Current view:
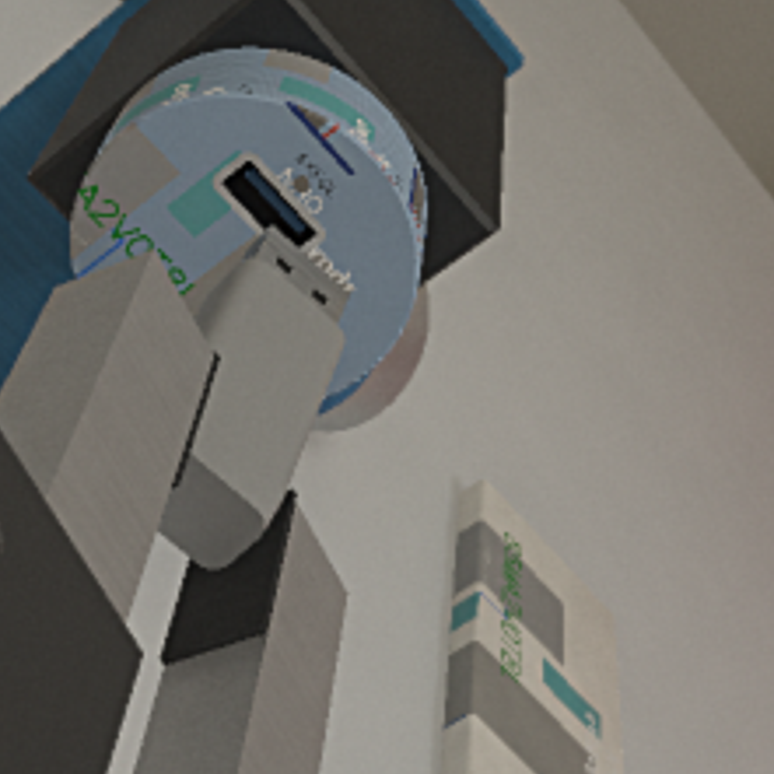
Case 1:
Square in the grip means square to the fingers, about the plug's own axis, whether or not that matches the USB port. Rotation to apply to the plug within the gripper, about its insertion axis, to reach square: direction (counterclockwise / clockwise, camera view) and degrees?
clockwise, 24°
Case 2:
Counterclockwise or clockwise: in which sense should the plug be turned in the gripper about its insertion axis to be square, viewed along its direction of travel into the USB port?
Clockwise
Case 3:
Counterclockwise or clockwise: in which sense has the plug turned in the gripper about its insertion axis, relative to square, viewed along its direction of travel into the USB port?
Counterclockwise
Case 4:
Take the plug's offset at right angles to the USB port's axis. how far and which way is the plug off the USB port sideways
5.3 mm right
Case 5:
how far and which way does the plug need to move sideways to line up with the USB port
5.3 mm left
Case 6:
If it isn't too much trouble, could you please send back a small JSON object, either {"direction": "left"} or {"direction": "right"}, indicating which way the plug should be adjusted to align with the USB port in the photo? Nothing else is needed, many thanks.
{"direction": "left"}
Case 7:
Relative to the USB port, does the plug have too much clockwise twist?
No.
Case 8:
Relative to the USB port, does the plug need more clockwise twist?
Yes.
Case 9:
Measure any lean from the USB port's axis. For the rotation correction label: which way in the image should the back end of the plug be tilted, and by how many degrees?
Right, 5°
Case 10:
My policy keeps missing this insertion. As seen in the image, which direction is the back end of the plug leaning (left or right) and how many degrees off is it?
Left, 5 degrees
